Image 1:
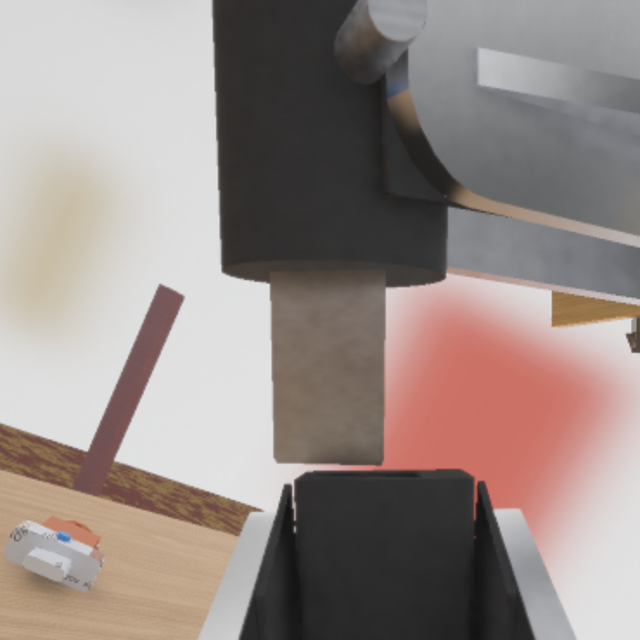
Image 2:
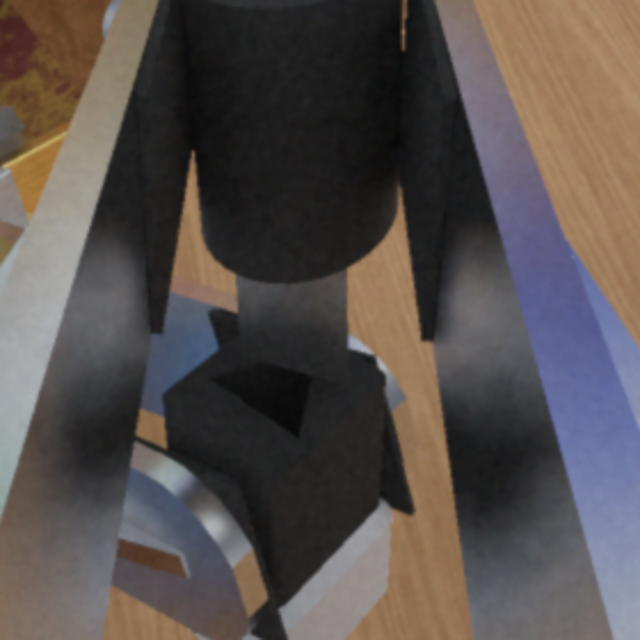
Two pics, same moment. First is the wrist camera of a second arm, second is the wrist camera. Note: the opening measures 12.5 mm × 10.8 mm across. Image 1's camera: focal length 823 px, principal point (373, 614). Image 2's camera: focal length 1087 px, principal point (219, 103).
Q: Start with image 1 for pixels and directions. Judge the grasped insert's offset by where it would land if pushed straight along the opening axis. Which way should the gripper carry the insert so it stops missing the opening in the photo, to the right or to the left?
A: It should carry it to the right.
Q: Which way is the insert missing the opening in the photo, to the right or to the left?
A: It's missing it to the left.
